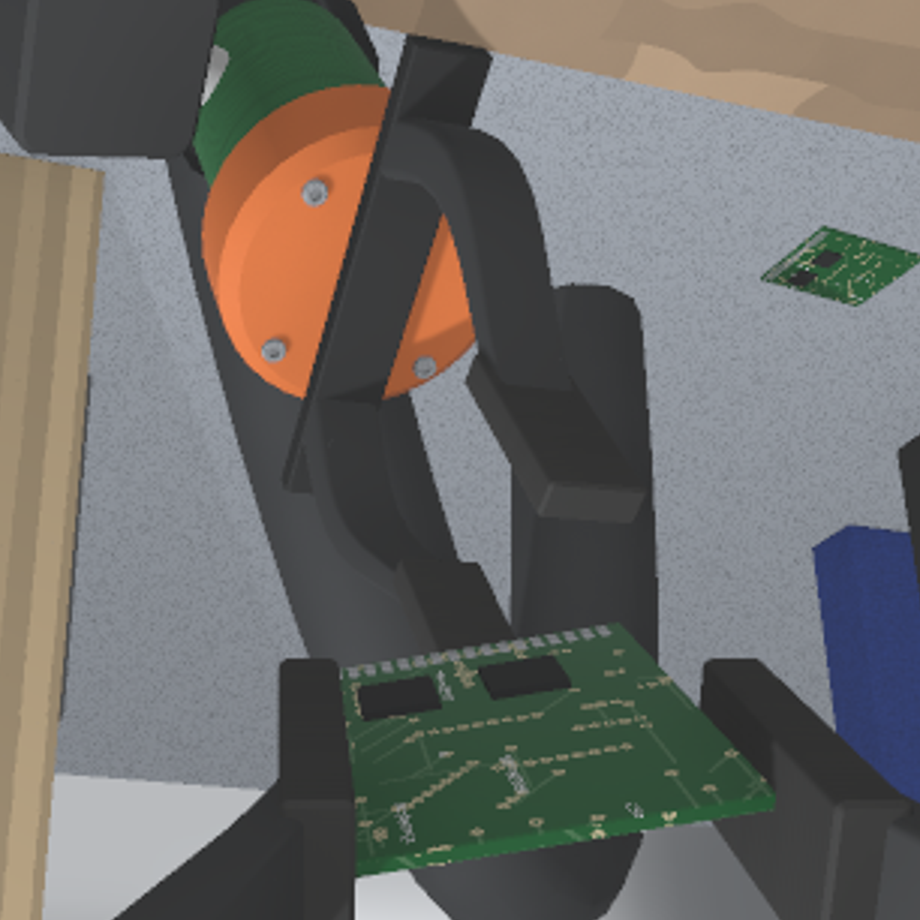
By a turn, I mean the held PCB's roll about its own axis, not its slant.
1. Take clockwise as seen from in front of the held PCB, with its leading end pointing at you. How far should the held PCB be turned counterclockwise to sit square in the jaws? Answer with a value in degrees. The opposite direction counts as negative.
9
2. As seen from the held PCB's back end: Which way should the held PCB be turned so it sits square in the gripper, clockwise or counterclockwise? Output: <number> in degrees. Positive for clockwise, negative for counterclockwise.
9
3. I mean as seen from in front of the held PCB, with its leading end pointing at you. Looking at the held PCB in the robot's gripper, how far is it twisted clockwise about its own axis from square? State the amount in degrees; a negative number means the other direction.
9
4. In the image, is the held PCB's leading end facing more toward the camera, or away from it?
away
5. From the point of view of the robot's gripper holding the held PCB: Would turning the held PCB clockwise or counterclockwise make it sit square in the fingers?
clockwise
